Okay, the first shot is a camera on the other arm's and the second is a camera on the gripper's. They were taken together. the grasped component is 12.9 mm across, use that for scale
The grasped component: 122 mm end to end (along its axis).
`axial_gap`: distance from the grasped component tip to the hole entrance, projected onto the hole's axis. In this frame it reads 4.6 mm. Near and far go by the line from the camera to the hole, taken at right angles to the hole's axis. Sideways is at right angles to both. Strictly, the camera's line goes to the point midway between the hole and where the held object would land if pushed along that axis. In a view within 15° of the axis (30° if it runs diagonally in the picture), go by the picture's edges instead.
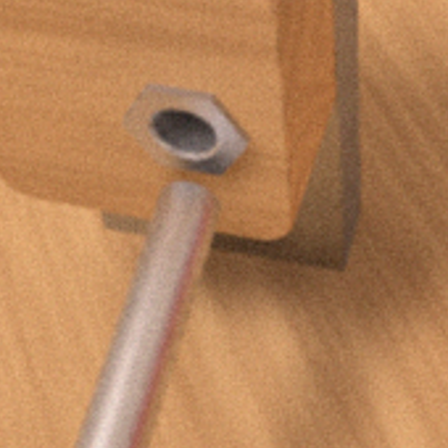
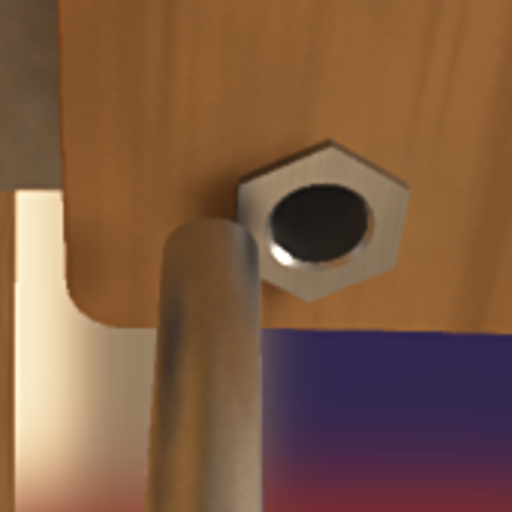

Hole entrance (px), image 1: (184, 134)
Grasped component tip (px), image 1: (191, 200)
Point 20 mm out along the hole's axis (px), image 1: (148, 214)
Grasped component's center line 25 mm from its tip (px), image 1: (155, 310)
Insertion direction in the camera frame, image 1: [0.19, -0.66, 0.72]
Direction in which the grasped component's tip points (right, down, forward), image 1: [0.15, -0.72, 0.68]
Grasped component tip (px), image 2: (211, 255)
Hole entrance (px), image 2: (320, 228)
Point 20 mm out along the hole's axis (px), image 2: (340, 323)
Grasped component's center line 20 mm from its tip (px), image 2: (207, 362)
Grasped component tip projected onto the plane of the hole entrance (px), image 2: (209, 234)
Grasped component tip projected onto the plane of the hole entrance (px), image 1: (198, 182)
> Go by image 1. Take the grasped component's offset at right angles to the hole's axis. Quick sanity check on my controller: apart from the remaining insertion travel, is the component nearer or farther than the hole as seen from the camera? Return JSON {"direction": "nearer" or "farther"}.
{"direction": "farther"}
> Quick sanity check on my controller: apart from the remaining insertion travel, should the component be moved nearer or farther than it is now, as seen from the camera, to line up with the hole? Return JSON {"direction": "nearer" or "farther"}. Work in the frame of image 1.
{"direction": "nearer"}
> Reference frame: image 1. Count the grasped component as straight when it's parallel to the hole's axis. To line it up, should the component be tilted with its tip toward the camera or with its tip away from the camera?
Tilt it 3.1° with its tip away from the camera.
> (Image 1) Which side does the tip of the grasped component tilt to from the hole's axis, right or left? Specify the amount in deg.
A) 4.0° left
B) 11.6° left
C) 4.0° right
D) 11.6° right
A
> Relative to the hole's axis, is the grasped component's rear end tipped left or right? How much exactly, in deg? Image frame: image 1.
4.0° right
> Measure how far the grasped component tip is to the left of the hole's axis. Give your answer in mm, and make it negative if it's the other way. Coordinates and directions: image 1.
-6
